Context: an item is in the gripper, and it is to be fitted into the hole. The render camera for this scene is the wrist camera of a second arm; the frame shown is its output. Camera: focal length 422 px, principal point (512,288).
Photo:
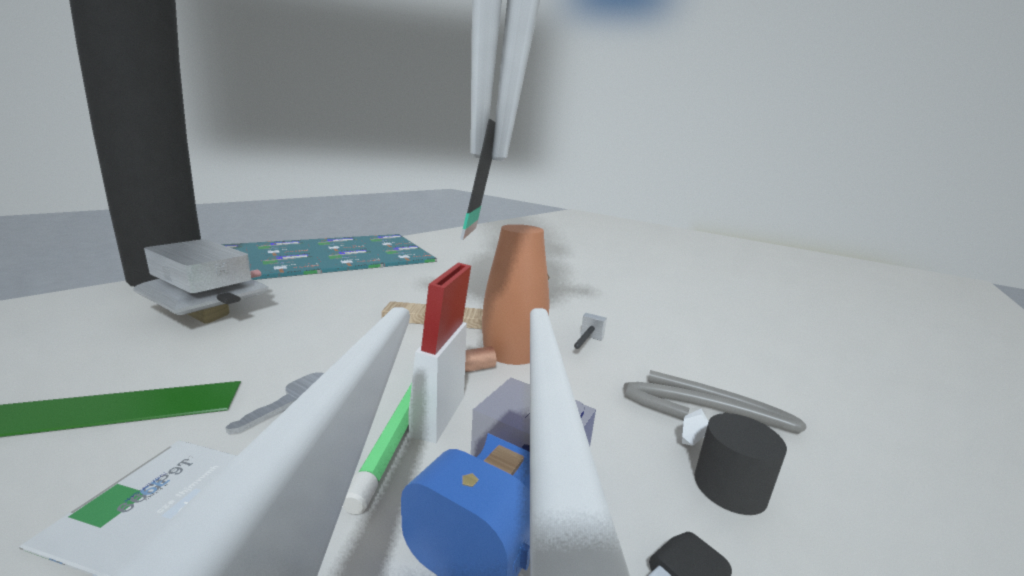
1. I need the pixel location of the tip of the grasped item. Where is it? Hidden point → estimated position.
(468,233)
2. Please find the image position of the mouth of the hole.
(451,274)
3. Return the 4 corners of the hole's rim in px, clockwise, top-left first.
(435,283), (460,264), (465,265), (441,285)
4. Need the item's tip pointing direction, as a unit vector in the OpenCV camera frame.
[-0.26, 0.92, 0.30]
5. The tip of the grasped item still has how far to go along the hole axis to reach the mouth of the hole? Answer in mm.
19.2 mm
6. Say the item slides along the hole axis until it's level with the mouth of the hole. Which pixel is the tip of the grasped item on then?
(462,277)
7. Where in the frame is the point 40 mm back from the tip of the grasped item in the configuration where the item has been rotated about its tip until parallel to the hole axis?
(484,129)
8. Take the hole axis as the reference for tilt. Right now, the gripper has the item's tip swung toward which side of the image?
Left
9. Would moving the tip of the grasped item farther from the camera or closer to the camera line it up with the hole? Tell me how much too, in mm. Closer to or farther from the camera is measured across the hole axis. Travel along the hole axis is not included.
farther, 2.3 mm
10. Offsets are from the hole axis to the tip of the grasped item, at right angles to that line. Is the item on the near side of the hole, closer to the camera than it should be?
Yes
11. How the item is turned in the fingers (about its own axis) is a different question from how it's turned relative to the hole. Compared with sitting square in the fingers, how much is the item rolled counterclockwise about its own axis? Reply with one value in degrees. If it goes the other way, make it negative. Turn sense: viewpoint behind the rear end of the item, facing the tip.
-11.8
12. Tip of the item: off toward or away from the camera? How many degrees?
Toward, 2.1°
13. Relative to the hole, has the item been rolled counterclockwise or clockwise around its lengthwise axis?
counterclockwise
